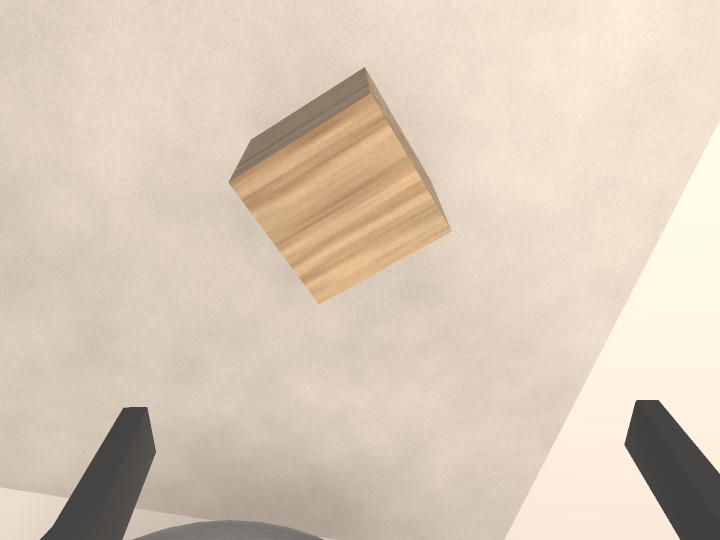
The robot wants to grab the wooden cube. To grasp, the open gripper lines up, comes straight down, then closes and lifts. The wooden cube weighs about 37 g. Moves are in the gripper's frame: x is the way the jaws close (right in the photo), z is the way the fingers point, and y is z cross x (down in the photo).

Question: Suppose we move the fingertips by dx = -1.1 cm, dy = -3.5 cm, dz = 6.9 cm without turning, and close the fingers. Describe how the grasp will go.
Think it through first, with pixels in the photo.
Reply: Open fingertips: (161, 170) and (515, 168)
Their height above the table: 1.0 cm
Way in: clear.
The fingers overlap it by 3.0 cm from their tips.
Width at the pads: 5.3 cm
Once gripped, the pads press on it about 15° from head-on.
Weight: about 37 g
Center of mass: (342, 181), 0.0 cm horizontally from the middle of where it's gripped
The pads can hold that.
Answer: It's held firmly, and lifts cleanly.

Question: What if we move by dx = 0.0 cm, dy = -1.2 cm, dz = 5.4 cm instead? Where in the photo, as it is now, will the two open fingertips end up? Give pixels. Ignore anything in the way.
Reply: (199, 266) and (558, 264)

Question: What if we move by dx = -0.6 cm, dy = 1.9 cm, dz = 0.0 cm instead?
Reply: (137, 496) and (586, 488)
